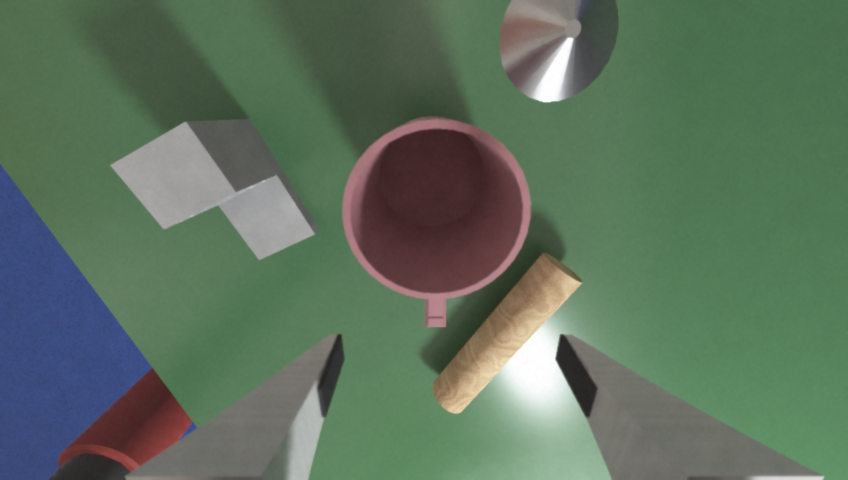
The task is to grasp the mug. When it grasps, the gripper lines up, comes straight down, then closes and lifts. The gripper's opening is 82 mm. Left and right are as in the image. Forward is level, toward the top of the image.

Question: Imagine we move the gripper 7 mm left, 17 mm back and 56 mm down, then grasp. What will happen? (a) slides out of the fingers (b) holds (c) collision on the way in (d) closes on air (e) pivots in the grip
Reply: b
